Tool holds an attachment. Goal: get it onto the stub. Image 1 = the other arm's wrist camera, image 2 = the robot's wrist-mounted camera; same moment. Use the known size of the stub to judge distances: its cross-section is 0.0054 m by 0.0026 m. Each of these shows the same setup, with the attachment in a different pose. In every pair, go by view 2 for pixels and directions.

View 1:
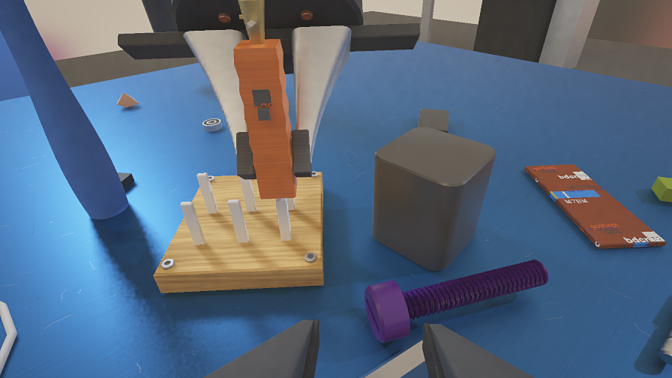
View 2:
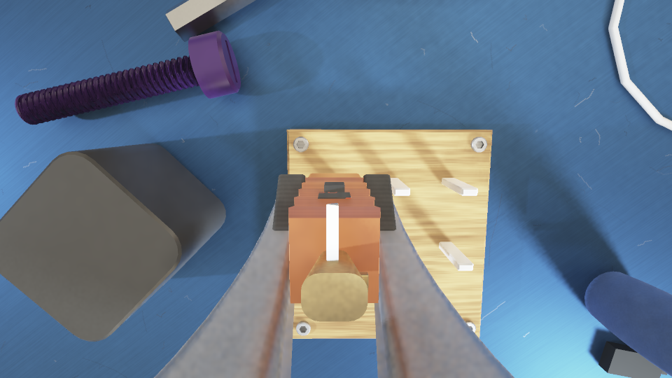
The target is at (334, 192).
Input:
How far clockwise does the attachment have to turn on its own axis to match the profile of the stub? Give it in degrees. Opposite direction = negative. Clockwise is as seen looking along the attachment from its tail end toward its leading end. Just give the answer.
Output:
0
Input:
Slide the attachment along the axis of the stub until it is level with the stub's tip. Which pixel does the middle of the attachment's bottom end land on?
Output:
(334, 191)

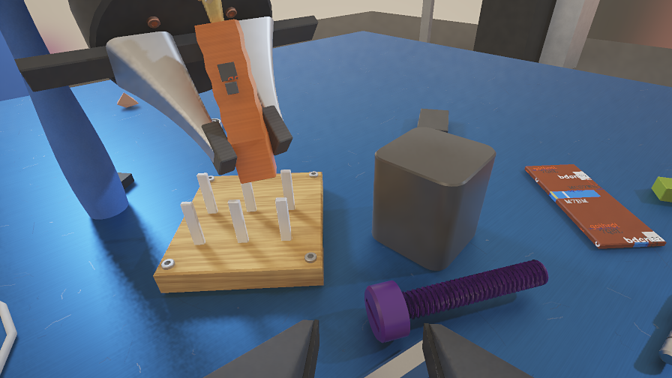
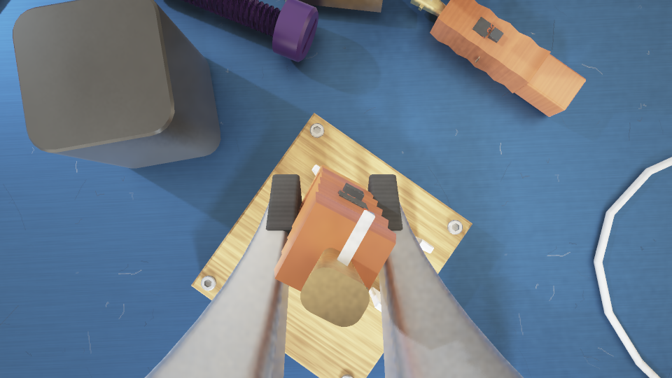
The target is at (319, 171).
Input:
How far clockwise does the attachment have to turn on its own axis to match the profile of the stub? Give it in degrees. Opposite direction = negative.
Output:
+7
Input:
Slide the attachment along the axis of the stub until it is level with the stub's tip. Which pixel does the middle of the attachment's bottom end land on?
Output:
(334, 195)

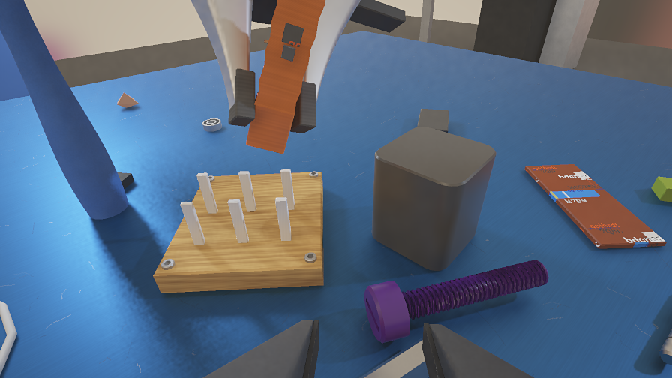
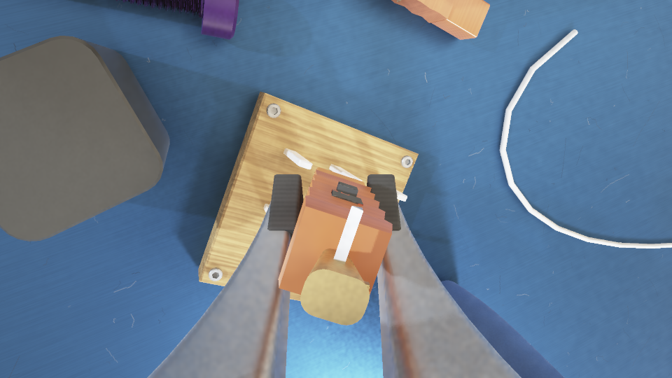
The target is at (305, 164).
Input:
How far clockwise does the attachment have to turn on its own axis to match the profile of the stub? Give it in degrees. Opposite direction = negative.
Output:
+3
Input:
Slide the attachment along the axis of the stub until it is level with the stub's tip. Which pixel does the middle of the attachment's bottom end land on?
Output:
(310, 174)

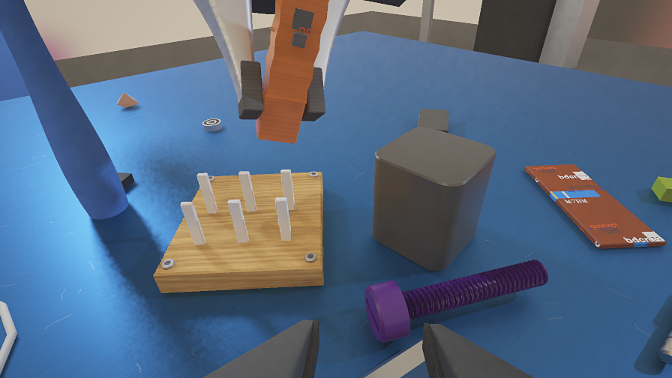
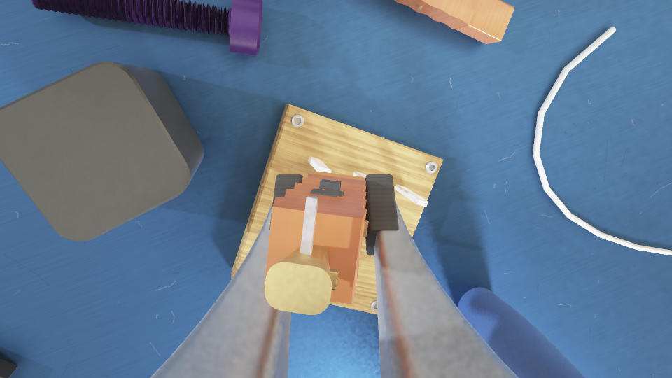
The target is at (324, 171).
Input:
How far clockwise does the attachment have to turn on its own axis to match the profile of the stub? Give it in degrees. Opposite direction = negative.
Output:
+12
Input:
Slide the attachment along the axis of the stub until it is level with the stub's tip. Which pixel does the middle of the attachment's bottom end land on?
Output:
(319, 173)

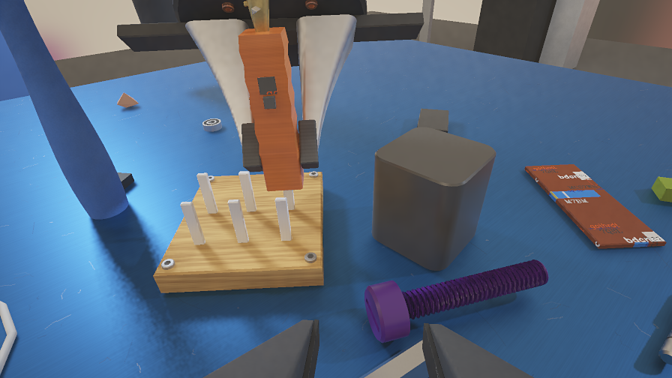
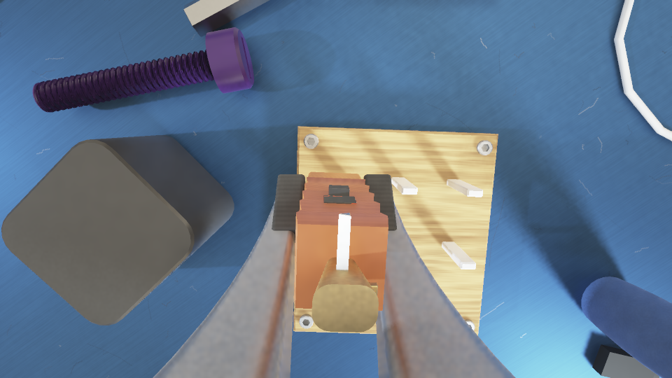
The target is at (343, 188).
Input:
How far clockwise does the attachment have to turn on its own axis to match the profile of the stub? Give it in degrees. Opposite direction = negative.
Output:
0
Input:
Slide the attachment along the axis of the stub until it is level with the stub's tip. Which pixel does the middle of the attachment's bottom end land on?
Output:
(333, 189)

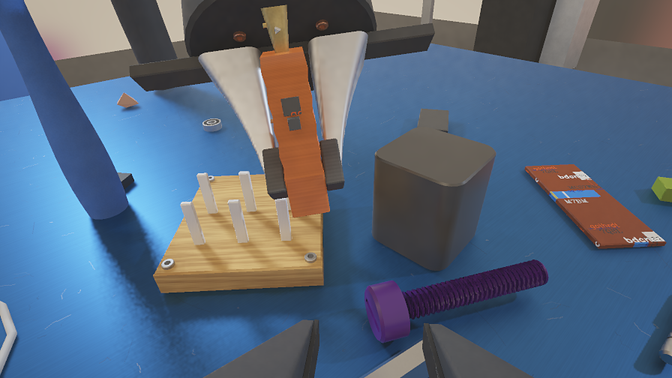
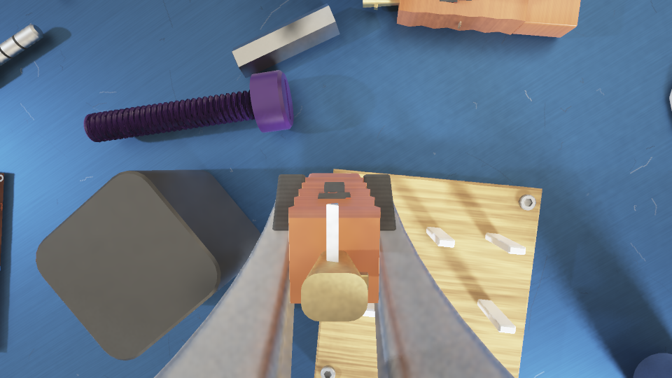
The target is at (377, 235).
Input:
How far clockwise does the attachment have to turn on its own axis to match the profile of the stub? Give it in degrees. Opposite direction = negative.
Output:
+5
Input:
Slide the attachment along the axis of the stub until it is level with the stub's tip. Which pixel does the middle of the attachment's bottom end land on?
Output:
(335, 193)
